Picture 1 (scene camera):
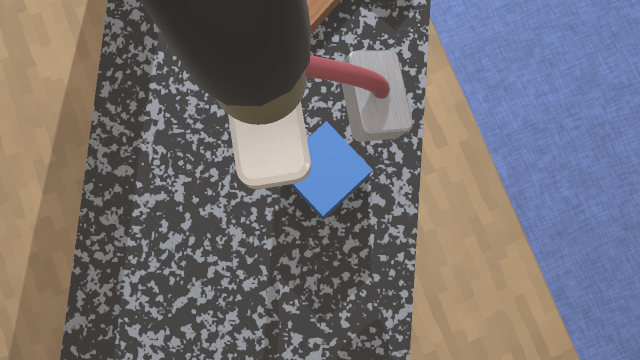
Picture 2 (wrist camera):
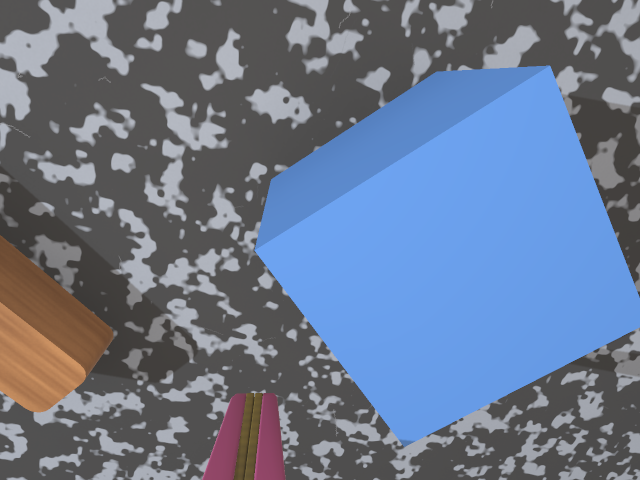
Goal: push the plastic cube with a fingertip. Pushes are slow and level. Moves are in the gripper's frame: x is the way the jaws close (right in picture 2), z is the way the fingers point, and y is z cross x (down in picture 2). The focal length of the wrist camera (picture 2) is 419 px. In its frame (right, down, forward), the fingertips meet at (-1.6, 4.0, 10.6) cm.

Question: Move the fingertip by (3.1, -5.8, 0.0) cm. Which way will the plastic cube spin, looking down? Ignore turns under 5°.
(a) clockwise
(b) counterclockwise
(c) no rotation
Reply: a
